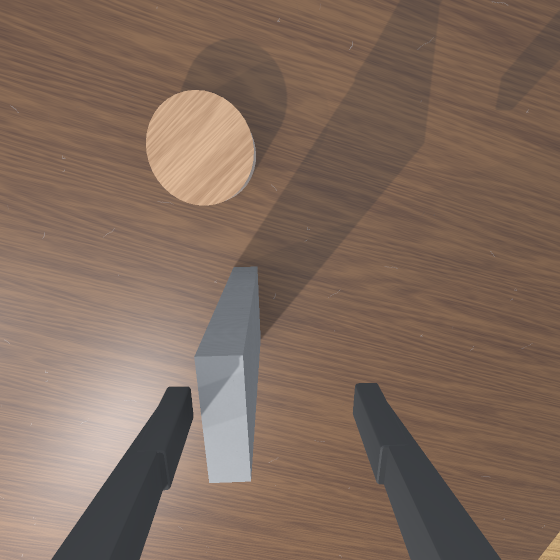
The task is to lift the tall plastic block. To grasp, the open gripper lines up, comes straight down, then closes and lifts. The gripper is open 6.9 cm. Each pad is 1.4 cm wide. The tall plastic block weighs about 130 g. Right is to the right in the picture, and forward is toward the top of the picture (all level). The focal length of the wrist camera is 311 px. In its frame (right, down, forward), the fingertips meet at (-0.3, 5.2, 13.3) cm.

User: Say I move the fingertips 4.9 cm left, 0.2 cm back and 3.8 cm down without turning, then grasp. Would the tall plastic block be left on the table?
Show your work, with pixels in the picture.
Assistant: Open fingertips: (117, 359) and (246, 357)
Their height above the table: 8.0 cm
Way in: a finger hits the tall plastic block at (237, 404).
Answer: Yes
